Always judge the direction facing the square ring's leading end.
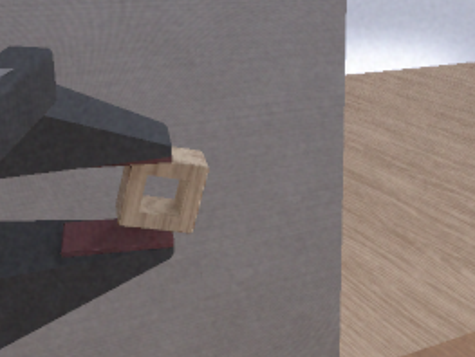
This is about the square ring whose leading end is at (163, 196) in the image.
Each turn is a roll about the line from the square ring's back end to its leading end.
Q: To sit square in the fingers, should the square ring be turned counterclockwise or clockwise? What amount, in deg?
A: counterclockwise, 14 degrees
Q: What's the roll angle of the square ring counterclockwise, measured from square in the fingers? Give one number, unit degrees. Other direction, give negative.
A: -14
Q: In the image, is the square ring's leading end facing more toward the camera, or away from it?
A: toward
